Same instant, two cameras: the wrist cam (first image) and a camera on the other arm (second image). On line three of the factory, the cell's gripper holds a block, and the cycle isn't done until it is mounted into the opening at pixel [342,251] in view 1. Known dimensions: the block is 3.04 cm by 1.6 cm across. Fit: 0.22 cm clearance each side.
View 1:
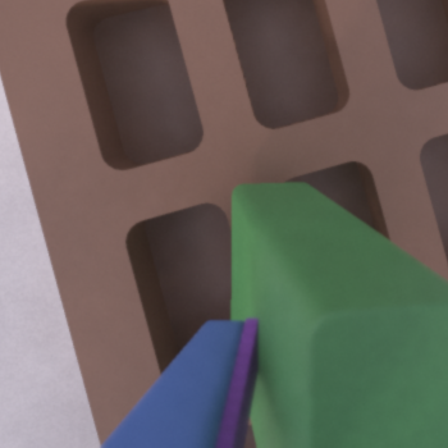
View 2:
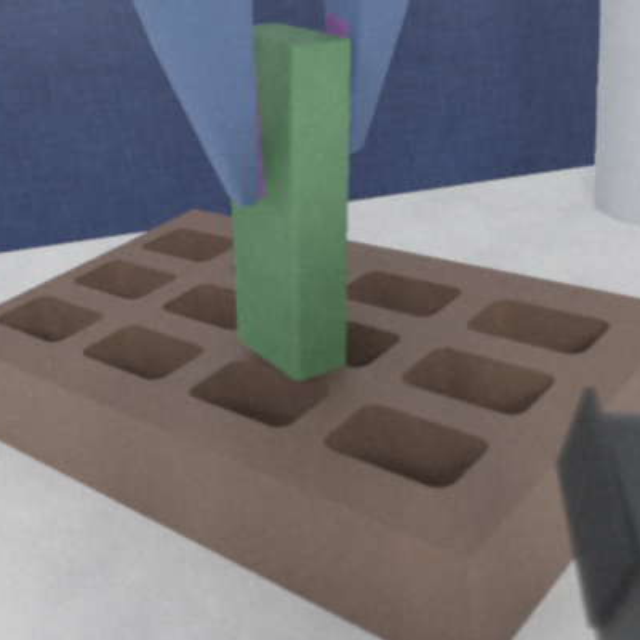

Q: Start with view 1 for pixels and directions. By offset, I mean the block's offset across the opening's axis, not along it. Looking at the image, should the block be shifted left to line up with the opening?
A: No

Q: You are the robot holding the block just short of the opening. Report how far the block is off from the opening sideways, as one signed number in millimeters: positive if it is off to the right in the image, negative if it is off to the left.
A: -14.4 mm

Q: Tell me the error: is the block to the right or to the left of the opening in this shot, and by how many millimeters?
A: To the left, 14.4 millimeters

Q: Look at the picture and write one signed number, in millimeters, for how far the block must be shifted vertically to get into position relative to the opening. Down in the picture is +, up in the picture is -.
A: -0.7 mm

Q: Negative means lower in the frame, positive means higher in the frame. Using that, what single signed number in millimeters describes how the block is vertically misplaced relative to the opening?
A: -0.7 mm

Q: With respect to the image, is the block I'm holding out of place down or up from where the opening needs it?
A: down

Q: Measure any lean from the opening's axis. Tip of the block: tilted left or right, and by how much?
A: Left by 7°

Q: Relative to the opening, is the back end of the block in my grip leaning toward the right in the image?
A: Yes

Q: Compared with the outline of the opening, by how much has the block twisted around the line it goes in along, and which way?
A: Clockwise, 15°.

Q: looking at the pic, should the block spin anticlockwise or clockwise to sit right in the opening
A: anticlockwise

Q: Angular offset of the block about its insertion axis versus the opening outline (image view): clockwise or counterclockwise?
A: clockwise

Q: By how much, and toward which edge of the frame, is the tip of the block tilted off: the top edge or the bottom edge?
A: 2° toward the top edge
